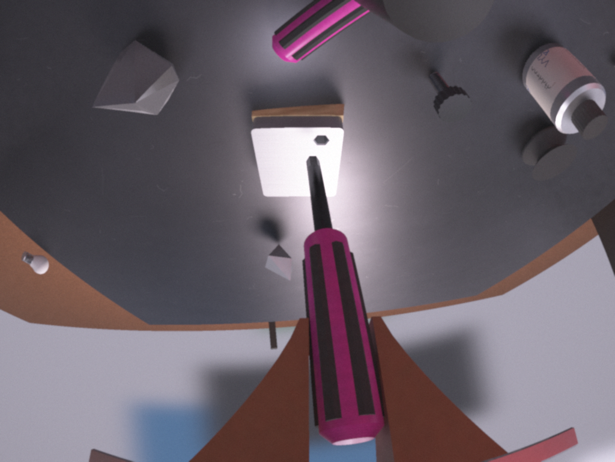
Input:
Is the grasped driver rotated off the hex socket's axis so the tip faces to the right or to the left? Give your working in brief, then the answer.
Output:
Tip at [312, 160]
50 mm back along its center line: [322, 222]
If it were straight, that would be at [313, 247]
The difference has a component of 9.4 px to the right
At about 2.4 px/mm, that's 9.4 / 2.4 = 3.9 mm
Its rear end leans asin(3.9 / 50) = 4° that way, so its tip points to the left
Final answer: Left
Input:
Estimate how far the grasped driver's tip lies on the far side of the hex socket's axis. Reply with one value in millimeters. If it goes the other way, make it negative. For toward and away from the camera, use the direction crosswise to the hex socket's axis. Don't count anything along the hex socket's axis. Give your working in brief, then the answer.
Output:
Tip at [312, 160], hex socket at [321, 140]
Gap along the axis ≈ 9.5 mm
Pushed straight in, it lands at [312, 147]
Its miss has a component of 7.1 px further from the camera
Scale that way ≈ 1.3 px/mm
Offset = 7.1 / 1.3 = 5.5 mm
Final answer: +5.5
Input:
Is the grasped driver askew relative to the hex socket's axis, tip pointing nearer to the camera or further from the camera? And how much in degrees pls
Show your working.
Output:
If it were straight, the grasped driver would be seen about 48° from end-on
It's seen about 30° from end-on
Its rear end leans 48 - 30 = 18° nearer to the camera, so its tip points further from the camera
Final answer: Further, 18°
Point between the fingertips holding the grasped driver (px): [339, 324]
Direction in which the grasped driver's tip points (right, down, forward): [-0.06, -0.67, 0.74]
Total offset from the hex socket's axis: 7.3 mm
